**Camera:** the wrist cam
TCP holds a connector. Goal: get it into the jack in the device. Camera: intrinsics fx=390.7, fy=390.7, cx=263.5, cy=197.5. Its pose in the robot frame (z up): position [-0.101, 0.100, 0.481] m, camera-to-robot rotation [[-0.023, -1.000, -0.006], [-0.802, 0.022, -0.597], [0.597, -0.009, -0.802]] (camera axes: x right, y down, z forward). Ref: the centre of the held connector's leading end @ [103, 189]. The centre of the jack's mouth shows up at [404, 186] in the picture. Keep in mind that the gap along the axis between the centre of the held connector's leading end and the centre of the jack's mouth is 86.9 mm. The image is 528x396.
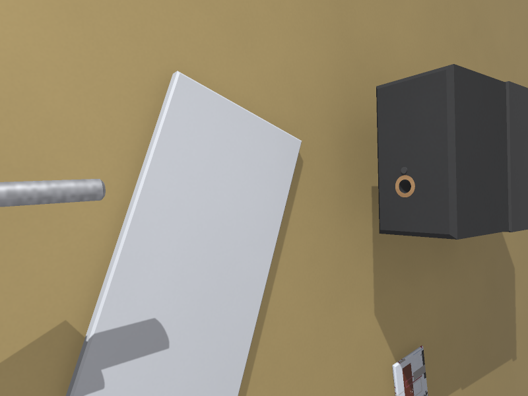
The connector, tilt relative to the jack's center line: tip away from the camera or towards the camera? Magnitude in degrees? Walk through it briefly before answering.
If it were straight, the connector would be seen about 76° from end-on
It's seen about 75° from end-on
Its back end leans 76 - 75 = 1° towards the camera, so its tip points away from the camera
Answer: 1° away
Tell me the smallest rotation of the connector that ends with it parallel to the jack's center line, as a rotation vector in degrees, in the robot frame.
[0, 0, -3]
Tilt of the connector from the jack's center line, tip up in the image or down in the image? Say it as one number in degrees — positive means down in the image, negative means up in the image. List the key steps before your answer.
Tip at [103, 189]
10 mm back along its center line: [41, 192]
If it were straight, that would be at [41, 189]
The difference has a component of 2.6 px down in the image
At about 5.89 px/mm, that's 2.6 / 5.89 = 0.4 mm
Its back end leans asin(0.4 / 10) = 2° that way, so its tip points up in the image
Answer: -2
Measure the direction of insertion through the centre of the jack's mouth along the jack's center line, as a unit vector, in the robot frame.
[0.00, -1.00, 0.00]
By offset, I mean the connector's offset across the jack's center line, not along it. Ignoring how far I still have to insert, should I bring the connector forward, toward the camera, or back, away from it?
I should bring it forward.
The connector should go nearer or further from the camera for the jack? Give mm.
Nearer, 5.4 mm.
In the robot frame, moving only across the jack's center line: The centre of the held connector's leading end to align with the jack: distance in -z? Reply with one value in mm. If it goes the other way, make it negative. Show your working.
Move down in the image ≈ -0.2 mm, along [-1.00, 0.00, -0.03]
Move away from the camera ≈ -5.4 mm, along [0.03, 0.00, -1.00]
z: -0.2 × -0.03 + -5.4 × -1.0 = 5.4 mm
Answer: -5.4
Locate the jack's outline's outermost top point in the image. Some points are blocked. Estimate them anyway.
[404, 179]
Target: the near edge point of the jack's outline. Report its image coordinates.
[411, 186]
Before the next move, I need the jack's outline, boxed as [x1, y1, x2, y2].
[398, 179, 411, 193]
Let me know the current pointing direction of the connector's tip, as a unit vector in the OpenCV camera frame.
[0.80, -0.07, 0.60]
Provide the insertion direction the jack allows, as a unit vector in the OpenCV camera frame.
[0.80, -0.02, 0.60]
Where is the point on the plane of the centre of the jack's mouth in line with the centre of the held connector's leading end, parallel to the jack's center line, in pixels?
[389, 186]
